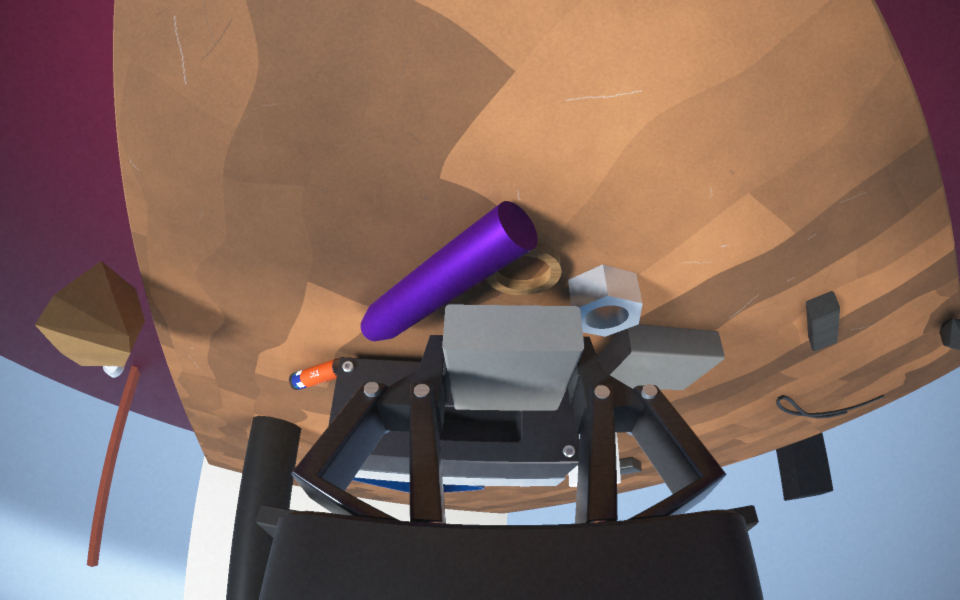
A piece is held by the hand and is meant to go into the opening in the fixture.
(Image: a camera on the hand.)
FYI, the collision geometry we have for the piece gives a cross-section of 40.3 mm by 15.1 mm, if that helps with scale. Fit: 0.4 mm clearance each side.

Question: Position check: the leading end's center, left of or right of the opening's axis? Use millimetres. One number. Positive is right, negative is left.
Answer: 10.5

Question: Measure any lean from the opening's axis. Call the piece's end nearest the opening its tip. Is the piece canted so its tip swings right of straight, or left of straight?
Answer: Right

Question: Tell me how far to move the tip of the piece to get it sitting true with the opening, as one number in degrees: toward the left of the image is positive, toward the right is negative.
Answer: 2°

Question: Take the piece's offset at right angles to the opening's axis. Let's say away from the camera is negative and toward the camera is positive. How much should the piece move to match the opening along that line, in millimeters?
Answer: +5.0 mm

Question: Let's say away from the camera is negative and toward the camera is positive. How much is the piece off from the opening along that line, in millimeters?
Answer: -5.0 mm

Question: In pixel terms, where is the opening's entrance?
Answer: (476, 423)

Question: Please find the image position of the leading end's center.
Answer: (506, 392)

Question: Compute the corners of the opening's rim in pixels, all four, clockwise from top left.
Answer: (432, 405), (520, 408), (521, 441), (430, 438)

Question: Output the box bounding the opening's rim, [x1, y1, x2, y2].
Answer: [430, 405, 521, 441]

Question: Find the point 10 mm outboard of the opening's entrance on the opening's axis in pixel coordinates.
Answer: (476, 417)

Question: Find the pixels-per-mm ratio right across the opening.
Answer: 2.2

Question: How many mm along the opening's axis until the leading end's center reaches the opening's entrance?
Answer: 32.2 mm

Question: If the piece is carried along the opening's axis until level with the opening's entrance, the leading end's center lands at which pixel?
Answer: (500, 417)
